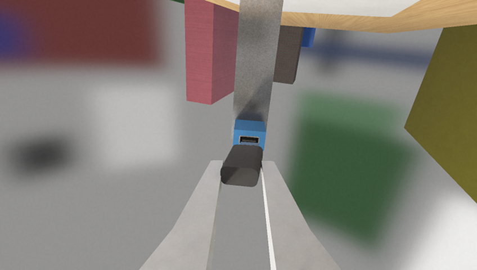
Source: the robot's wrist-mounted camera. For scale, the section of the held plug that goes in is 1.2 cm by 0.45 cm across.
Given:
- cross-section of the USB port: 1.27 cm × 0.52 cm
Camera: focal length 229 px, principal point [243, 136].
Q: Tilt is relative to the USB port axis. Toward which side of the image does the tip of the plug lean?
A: Right
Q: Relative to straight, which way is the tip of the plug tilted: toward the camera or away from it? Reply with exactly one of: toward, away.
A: away
